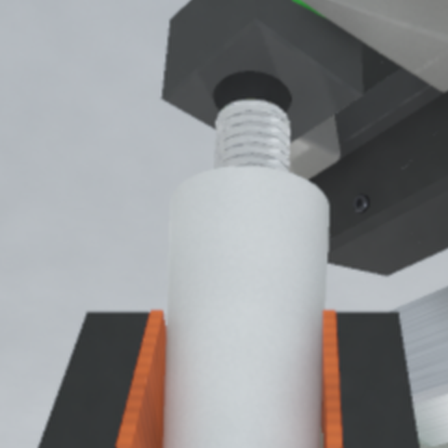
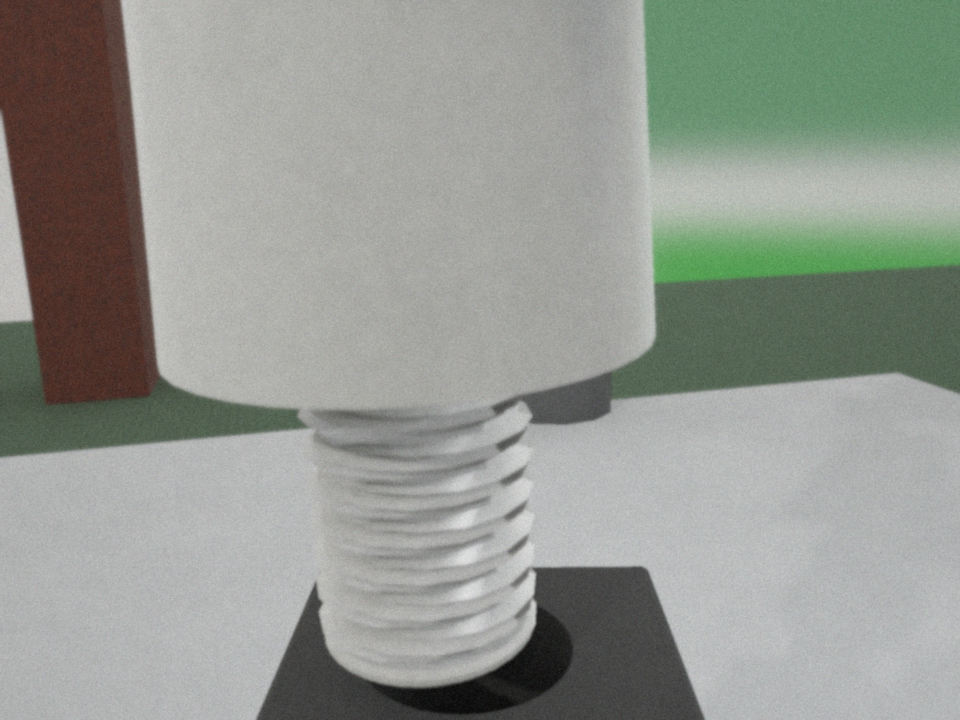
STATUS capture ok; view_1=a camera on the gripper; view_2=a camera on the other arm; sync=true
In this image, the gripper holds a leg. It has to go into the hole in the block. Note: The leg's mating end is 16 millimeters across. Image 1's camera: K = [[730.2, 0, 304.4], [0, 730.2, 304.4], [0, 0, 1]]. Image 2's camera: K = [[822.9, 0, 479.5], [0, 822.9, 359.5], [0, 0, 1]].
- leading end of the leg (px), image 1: [253, 121]
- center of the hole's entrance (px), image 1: [252, 99]
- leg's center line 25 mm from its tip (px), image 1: [249, 223]
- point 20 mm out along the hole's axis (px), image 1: [249, 177]
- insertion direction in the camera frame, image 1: [0.00, -0.90, 0.43]
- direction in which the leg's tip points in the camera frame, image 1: [0.00, -0.92, 0.40]
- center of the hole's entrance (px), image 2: [465, 645]
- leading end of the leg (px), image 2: [430, 625]
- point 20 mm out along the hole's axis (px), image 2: [459, 397]
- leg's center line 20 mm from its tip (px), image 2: [413, 364]
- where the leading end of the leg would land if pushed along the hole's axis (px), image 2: [431, 663]
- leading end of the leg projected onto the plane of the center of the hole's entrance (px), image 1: [253, 109]

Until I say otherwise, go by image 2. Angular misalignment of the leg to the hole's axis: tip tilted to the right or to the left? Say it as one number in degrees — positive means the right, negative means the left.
2

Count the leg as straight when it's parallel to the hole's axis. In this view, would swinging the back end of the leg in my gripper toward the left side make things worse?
Yes

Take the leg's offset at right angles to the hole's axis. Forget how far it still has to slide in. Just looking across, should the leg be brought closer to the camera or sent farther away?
farther away

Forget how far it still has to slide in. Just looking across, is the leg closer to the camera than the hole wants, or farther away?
closer

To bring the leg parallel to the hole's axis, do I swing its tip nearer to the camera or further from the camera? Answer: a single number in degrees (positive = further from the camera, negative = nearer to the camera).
-1

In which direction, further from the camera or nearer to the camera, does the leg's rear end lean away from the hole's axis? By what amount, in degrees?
1° nearer

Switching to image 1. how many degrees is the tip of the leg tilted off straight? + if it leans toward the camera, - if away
+2°

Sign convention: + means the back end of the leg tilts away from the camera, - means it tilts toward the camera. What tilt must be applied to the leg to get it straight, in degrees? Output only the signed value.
-2
